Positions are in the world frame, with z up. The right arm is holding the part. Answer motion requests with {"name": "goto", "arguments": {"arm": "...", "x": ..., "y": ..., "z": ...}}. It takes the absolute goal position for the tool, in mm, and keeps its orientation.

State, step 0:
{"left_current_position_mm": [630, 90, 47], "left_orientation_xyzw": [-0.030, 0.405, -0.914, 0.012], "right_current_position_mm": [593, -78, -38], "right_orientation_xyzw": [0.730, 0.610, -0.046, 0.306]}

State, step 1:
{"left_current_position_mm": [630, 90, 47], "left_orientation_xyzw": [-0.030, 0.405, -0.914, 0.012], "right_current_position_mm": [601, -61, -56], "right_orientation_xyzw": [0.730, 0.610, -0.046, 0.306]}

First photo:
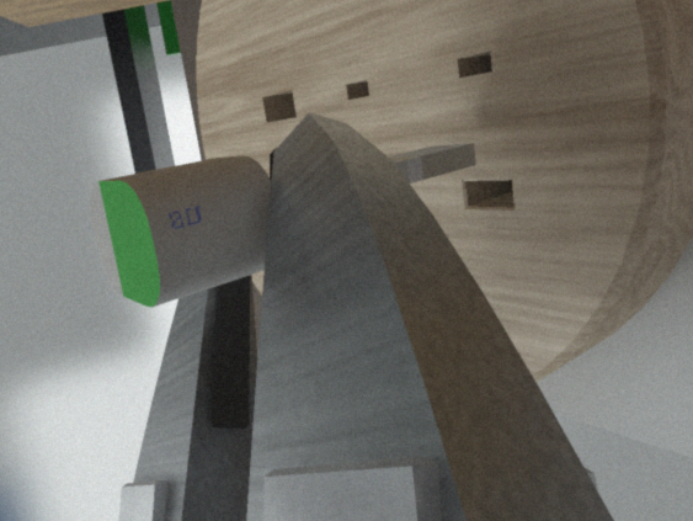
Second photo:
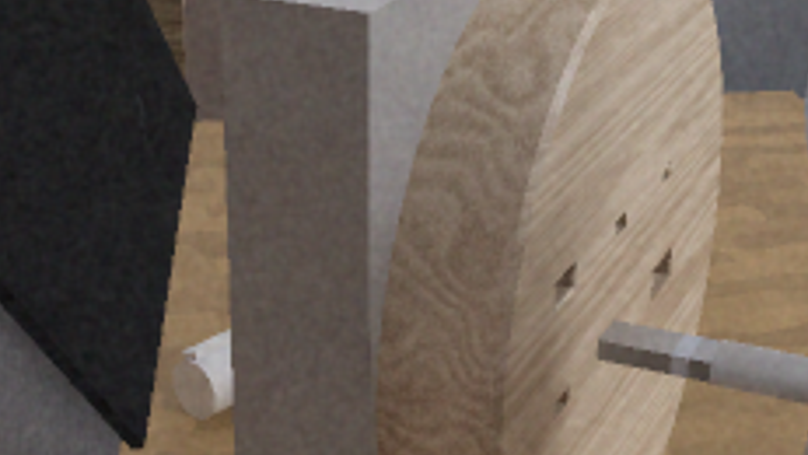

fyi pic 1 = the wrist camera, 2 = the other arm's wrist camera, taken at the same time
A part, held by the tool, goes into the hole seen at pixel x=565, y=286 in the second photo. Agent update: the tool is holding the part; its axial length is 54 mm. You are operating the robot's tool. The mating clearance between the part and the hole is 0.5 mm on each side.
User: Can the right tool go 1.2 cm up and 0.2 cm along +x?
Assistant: {"name": "goto", "arguments": {"arm": "right", "x": 603, "y": -61, "z": -44}}
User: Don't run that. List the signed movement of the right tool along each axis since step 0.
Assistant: [8, 17, -18]
